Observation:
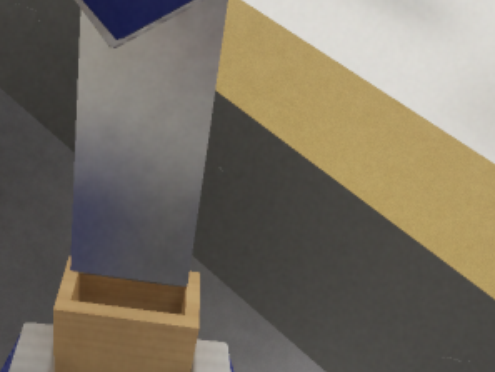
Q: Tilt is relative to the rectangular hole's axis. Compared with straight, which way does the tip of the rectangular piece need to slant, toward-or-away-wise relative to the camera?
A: Away from the camera
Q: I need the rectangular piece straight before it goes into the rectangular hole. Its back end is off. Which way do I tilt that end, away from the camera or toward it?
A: Toward the camera.
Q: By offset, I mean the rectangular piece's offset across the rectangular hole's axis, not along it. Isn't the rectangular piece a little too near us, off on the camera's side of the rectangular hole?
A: Yes
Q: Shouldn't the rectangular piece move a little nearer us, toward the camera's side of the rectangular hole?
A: No
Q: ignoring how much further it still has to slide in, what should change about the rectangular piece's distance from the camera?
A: make it farther
